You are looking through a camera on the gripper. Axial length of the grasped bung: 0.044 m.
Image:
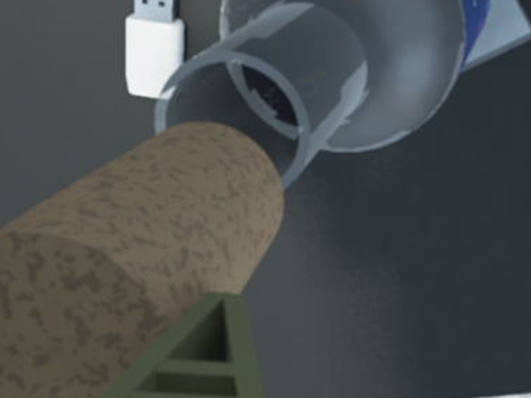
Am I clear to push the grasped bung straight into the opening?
Not yet. Shift the grasped bung 10.2 mm left and 2.8 mm down in the image. Then slide it straight in.

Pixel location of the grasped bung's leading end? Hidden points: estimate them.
x=206, y=196

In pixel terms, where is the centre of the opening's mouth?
x=231, y=129

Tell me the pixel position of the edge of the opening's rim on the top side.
x=227, y=62

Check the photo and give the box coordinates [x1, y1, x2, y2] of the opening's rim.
[165, 62, 298, 194]

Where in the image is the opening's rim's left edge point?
x=165, y=127

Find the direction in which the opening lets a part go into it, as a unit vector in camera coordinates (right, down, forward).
[0.11, -0.28, 0.95]

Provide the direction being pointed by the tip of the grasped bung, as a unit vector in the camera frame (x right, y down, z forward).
[0.08, -0.25, 0.97]

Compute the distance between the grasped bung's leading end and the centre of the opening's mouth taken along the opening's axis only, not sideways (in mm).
38.1 mm

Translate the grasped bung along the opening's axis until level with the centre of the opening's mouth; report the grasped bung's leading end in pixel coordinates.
x=288, y=115
